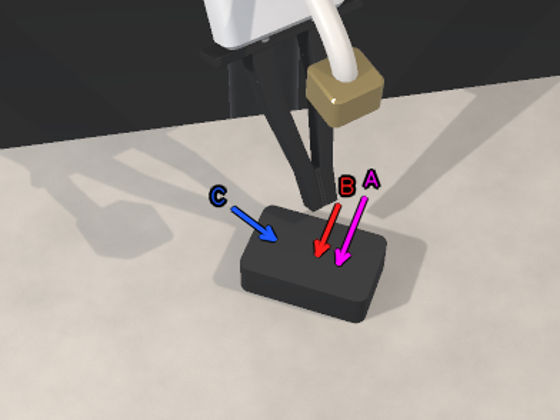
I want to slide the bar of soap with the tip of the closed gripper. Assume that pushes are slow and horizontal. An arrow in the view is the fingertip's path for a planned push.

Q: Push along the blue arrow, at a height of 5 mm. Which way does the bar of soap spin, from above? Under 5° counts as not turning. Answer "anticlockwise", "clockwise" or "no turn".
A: no turn
